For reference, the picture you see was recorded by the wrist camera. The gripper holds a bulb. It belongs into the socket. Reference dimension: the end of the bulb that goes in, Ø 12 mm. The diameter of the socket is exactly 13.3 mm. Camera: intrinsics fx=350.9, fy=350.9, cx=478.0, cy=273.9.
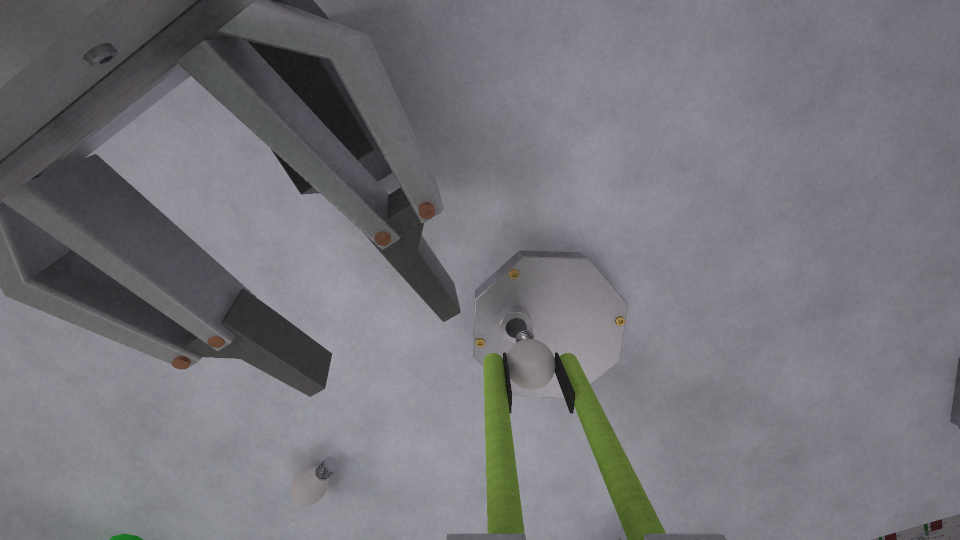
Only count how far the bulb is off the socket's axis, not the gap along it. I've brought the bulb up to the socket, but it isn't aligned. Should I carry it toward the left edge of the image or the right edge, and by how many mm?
The left edge, 3.4 mm
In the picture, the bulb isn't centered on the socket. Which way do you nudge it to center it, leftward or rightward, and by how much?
Leftward, 3.4 mm
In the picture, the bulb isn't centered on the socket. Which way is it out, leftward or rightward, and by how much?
Rightward, 3.4 mm
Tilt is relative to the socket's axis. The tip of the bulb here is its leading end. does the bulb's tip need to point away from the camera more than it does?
yes
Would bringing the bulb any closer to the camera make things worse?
No
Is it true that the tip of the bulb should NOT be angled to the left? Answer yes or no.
no
